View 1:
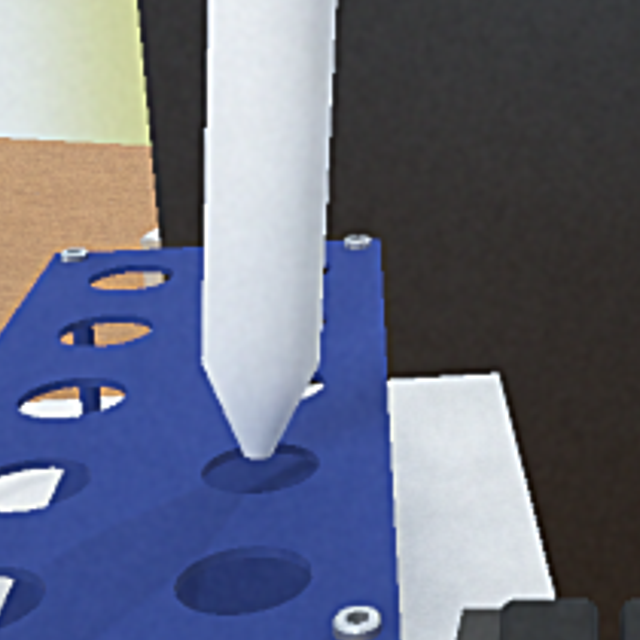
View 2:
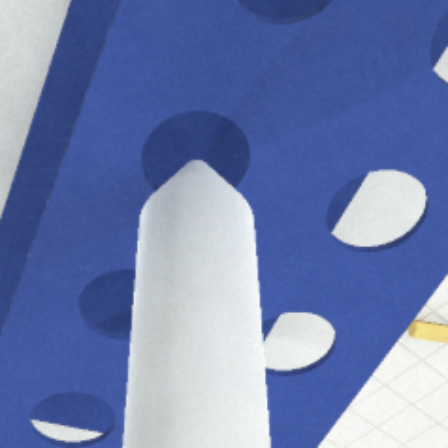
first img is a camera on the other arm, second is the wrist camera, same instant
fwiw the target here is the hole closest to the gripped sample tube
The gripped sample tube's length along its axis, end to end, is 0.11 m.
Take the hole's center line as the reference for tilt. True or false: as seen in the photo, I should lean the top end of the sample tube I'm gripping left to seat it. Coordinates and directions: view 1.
True

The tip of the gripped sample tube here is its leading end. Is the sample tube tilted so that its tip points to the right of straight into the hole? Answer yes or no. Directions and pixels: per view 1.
no

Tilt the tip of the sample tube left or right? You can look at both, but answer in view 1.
Right

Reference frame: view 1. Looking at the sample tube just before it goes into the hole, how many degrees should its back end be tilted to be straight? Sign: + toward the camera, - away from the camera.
-3°

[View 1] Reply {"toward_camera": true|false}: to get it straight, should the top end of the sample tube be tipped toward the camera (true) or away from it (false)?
{"toward_camera": false}

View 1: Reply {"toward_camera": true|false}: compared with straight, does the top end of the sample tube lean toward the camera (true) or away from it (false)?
{"toward_camera": true}

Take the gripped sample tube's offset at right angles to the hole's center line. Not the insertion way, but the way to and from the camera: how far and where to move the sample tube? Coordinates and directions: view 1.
1 mm closer to the camera

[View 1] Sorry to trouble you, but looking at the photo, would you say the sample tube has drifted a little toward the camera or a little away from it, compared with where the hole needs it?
away

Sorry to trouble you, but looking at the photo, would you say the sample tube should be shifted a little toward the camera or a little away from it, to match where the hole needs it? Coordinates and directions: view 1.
toward
